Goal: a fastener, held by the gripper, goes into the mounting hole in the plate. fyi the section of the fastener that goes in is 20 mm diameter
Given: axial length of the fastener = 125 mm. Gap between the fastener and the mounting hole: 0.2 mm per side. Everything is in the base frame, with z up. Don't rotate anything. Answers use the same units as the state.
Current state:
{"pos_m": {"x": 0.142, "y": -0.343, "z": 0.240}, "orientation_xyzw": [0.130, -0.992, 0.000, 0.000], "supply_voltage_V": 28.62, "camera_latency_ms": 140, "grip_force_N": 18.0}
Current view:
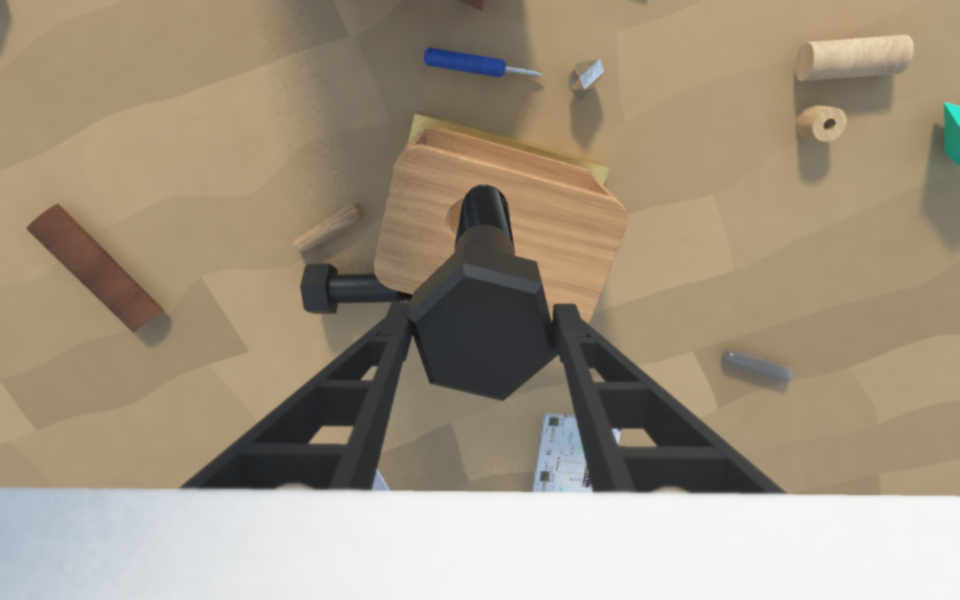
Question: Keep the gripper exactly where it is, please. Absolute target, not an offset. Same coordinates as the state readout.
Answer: {"x": 0.142, "y": -0.343, "z": 0.240}
